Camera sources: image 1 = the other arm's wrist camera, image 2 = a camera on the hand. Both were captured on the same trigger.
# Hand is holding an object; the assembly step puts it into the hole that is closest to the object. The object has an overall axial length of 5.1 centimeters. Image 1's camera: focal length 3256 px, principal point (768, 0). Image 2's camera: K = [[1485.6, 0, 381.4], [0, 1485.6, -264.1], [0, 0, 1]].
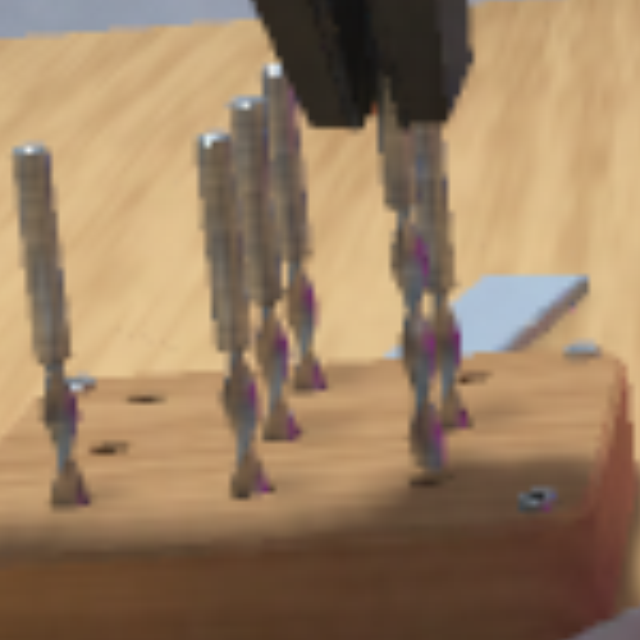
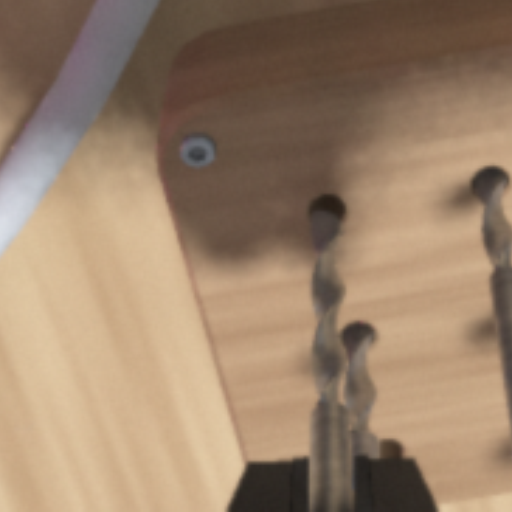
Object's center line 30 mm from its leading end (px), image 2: (330, 431)
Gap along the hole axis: 1.3 mm
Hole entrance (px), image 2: (327, 211)
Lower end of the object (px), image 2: (327, 219)
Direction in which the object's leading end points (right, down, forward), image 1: [0.08, 0.98, 0.16]
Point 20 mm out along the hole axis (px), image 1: (412, 292)
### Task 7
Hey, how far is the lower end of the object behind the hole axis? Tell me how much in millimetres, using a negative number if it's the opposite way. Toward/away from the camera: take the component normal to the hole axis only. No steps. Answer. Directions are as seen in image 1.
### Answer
0.0
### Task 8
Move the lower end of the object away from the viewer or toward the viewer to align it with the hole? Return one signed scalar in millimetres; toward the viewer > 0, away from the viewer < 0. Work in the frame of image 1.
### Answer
0.0
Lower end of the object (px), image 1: (429, 466)
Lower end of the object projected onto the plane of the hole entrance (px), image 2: (327, 211)
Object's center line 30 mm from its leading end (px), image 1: (401, 186)
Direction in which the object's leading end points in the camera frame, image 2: [-0.04, -0.37, 0.93]
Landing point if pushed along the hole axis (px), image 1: (430, 478)
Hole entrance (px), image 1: (430, 478)
